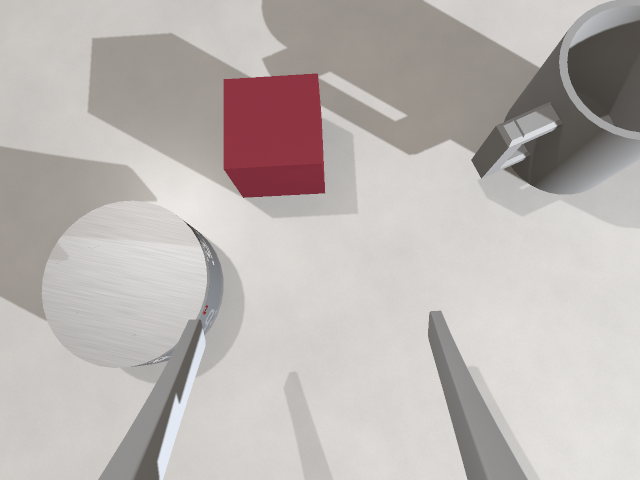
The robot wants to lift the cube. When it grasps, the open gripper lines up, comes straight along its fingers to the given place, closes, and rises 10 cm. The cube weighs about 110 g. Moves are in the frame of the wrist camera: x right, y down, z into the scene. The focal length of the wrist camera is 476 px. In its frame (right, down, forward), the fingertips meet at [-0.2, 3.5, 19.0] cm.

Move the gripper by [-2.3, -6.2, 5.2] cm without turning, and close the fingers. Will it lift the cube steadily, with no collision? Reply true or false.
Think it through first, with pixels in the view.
Open fingertips: [183, 189] and [359, 182]
Their height above the table: 4.1 cm
Way in: clear.
Between the pads: nothing. They close 0.3 cm to the side of it.
Answer: false
